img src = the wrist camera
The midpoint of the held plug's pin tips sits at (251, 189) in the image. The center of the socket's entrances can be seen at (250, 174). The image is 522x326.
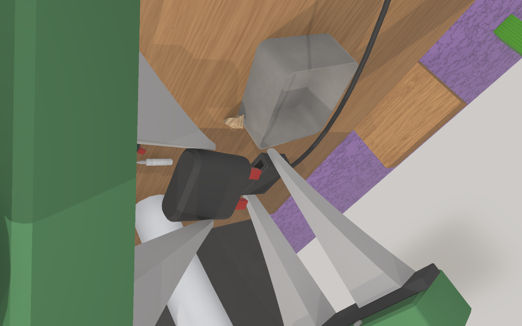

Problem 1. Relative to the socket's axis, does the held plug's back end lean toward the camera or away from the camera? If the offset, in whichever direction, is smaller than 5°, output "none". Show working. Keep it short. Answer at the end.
Tip at (251, 189)
50 mm back along its center line: (191, 185)
If it were straight, that would be at (183, 192)
The difference has a component of 7.4 px toward the camera
At about 0.98 px/mm, that's 7.4 / 0.98 = 7.6 mm
Its back end leans asin(7.6 / 50) = 9° that way, so its tip points away from the camera
Final answer: Toward

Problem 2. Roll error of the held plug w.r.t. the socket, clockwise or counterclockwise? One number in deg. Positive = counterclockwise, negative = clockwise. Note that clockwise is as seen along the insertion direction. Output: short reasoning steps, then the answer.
Across its tip, its midline runs from (243, 207) to (260, 169)
Matched to the socket, that would run from (237, 201) to (266, 176)
So it's rolled about 27° counterclockwise
Final answer: 27

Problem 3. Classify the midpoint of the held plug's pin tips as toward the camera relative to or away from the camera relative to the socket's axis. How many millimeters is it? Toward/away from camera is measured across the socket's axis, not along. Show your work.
Tip at (251, 189), socket at (250, 174)
Gap along the axis ≈ 13.4 mm
Pushed straight in, it lands at (266, 188)
Its miss has a component of 15.6 px toward the camera
Scale that way ≈ 0.98 px/mm
Offset = 15.6 / 0.98 = 15.9 mm
Final answer: 15.9 mm toward

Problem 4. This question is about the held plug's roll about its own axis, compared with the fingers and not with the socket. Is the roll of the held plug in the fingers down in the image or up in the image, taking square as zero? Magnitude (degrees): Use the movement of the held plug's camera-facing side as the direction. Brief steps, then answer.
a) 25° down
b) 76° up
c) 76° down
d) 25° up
Across its tip, its midline runs from (243, 207) to (260, 169)
Square in the fingers, that would run from (249, 210) to (253, 167)
So it's rolled about 25° down in the image
Final answer: a

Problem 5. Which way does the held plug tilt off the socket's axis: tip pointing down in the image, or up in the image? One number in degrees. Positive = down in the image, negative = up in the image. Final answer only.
4

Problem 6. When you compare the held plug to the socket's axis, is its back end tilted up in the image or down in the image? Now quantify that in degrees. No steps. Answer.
4° up

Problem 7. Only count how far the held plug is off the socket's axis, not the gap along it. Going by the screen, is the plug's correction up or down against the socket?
The correction is up on the screen.

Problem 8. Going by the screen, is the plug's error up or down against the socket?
The error is down on the screen.

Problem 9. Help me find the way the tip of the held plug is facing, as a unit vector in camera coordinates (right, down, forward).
[0.61, 0.10, 0.79]

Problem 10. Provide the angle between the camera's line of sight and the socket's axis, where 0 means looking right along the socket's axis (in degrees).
48

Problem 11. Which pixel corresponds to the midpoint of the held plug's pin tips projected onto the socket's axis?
(235, 174)

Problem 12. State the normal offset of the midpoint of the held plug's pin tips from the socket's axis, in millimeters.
18.6
